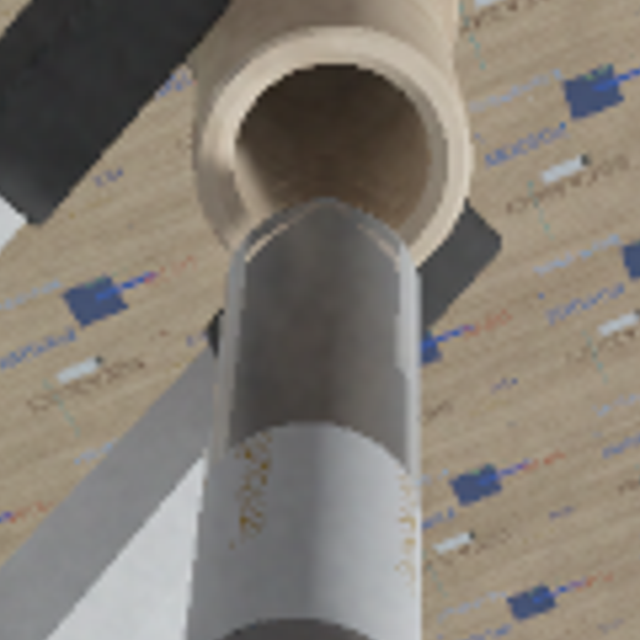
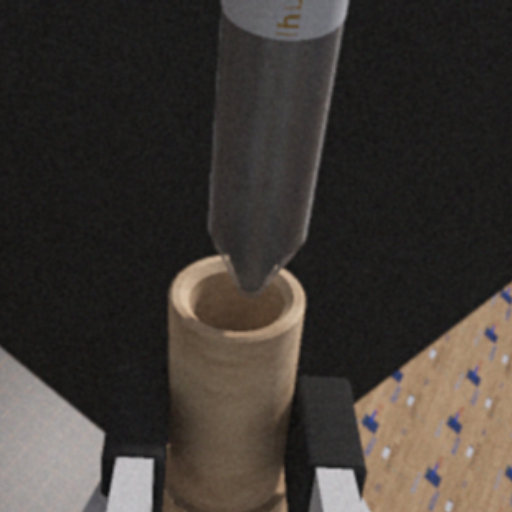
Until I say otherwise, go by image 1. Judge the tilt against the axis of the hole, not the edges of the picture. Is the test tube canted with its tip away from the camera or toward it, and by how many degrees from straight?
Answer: Tip toward the camera, 5°

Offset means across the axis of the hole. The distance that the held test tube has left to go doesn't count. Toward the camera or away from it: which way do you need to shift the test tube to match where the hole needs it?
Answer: Toward

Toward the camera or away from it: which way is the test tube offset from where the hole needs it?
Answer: Away

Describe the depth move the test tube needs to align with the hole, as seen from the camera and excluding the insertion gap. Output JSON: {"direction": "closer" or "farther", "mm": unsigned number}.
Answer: {"direction": "closer", "mm": 2.3}

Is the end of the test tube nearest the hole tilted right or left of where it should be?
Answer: right

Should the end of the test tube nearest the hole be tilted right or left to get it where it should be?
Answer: left

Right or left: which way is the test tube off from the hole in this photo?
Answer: It's off to the left.

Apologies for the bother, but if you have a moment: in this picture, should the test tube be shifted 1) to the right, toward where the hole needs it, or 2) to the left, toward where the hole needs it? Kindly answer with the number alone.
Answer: 1
